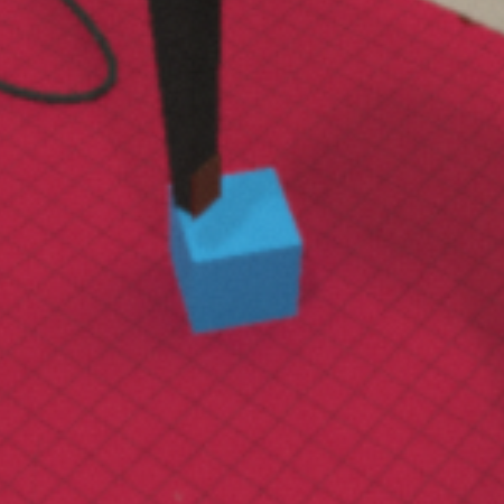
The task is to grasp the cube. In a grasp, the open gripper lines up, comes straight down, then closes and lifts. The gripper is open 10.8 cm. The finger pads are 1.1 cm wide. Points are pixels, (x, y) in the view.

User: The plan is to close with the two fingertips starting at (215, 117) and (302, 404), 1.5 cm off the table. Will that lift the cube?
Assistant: Yes.
